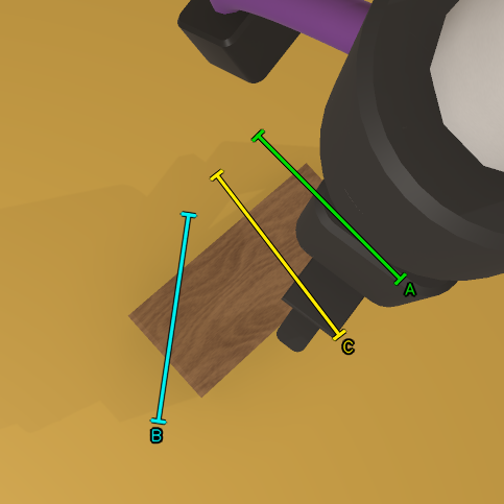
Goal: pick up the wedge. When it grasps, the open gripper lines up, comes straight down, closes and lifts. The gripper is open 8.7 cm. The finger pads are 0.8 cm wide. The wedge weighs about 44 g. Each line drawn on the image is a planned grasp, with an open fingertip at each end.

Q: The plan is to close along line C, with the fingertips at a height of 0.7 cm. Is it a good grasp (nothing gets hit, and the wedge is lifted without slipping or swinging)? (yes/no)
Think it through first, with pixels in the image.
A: Open fingertips: (216, 175) and (339, 335)
Way in: clear.
The fingers overlap it by 0.7 cm from their tips.
Width at the pads: 4.4 cm
Once gripped, the pads press on it about 5° from head-on.
Weight: about 44 g
Center of mass: (231, 298), 2.8 cm horizontally from the middle of where it's gripped
The pads can hold that.
Answer: yes
